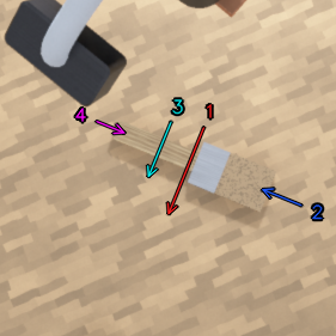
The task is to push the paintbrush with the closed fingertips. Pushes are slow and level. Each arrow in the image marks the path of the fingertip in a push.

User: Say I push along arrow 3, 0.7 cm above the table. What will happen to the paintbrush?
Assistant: It slides, and turns counterclockwise by about 35° (seen from above).
